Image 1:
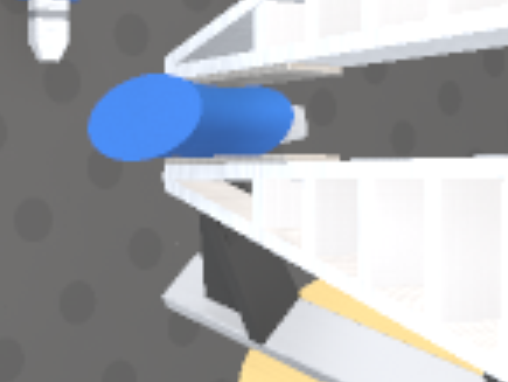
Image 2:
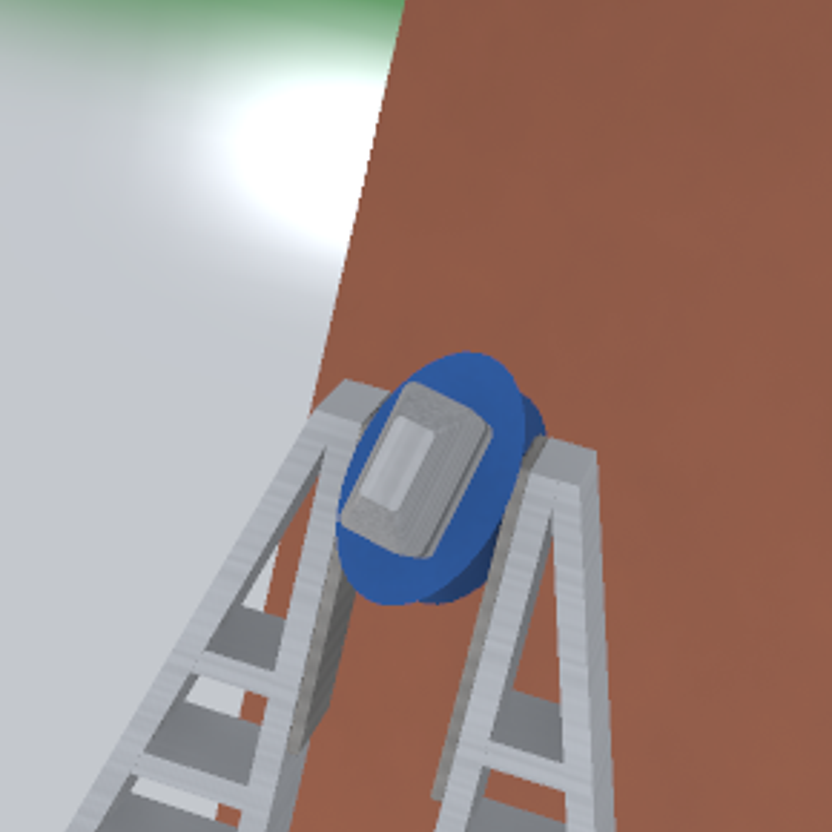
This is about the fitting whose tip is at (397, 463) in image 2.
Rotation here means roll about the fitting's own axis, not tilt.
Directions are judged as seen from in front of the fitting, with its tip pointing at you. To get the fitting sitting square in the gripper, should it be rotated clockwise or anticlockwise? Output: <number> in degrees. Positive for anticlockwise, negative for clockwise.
10
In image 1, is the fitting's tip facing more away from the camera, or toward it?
Away
